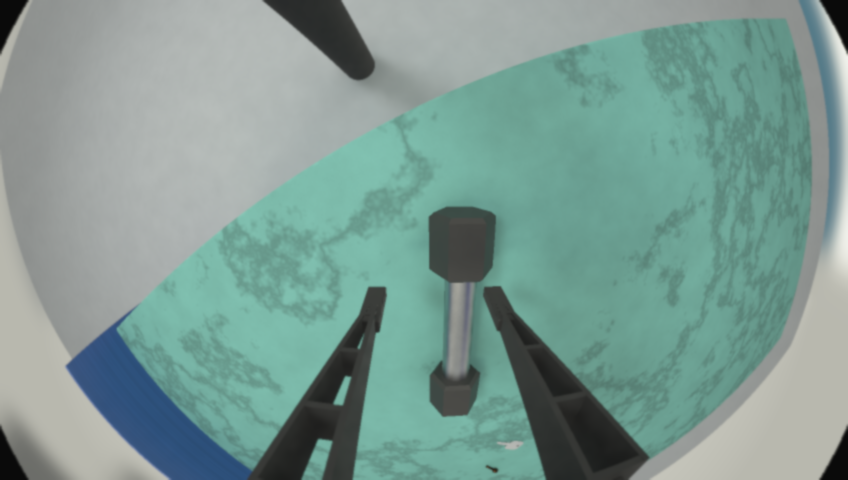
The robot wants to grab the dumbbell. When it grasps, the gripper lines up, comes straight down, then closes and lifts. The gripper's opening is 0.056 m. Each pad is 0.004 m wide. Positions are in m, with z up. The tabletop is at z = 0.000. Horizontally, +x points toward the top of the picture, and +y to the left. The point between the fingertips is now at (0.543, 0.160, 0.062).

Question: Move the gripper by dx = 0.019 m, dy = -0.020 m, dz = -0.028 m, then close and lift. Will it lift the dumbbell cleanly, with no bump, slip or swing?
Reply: No.

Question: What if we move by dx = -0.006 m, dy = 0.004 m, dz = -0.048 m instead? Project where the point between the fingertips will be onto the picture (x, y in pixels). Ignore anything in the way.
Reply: (426, 268)

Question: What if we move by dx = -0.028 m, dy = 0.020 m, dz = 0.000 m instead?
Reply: (402, 331)

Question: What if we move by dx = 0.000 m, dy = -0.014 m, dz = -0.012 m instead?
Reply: (457, 282)

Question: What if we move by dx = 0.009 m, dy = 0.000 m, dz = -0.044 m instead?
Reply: (432, 251)

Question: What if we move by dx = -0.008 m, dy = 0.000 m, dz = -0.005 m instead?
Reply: (434, 299)

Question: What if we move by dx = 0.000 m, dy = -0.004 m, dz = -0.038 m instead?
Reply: (437, 265)

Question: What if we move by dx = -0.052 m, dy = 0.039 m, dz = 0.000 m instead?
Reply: (375, 359)
